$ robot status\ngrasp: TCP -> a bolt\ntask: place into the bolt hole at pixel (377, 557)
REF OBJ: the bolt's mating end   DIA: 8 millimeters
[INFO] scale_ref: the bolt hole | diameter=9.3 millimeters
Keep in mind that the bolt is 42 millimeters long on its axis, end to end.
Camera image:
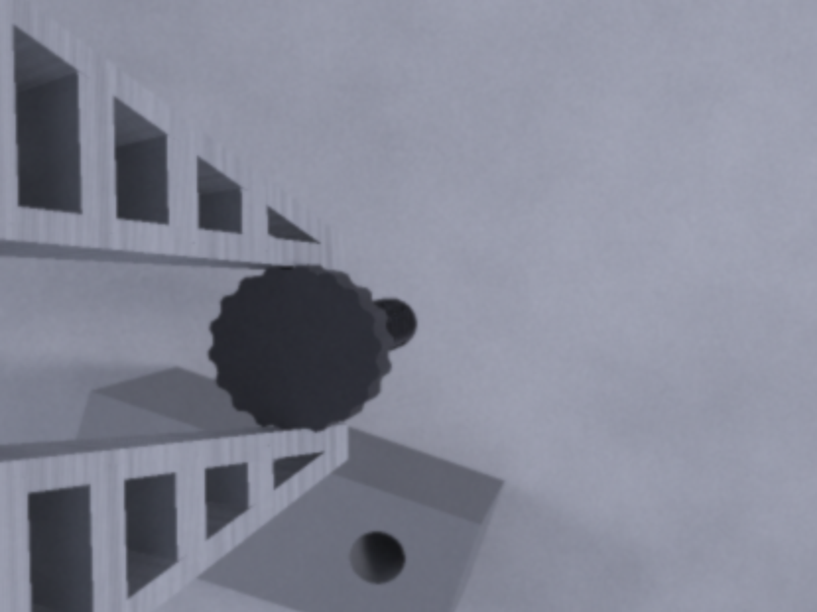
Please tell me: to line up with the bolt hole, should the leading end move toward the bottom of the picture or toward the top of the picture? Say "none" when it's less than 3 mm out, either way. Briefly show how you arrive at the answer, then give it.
Leading end at (392, 322), bolt hole at (377, 557)
Gap along the axis ≈ 6.7 mm
Pushed straight in, it lands at (403, 319)
Its miss has a component of 238.5 px toward the top of the picture
Scale that way ≈ 5.9 px/mm
Offset = 238.5 / 5.9 = 40.4 mm
Answer: Down
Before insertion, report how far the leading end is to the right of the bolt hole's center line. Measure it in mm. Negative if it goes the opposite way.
6.1
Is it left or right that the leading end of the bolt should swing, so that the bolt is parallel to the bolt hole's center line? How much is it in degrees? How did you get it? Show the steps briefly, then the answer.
Leading end at (392, 322)
30 mm back along its center line: (329, 340)
If it were straight, that would be at (331, 345)
The difference has a component of 1.2 px left
At about 8.18 px/mm, that's 1.2 / 8.18 = 0.1 mm
Its rear end leans asin(0.1 / 30) = 0° that way
Answer: 0 degrees
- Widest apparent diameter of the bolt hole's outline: 56 px
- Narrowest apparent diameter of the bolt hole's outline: 52 px
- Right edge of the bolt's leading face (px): (417, 322)
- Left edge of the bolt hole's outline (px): (349, 558)
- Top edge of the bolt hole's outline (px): (376, 531)
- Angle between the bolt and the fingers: 37 degrees
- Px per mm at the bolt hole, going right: 6.0
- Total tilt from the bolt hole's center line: 1 degree
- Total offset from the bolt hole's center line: 40.9 mm
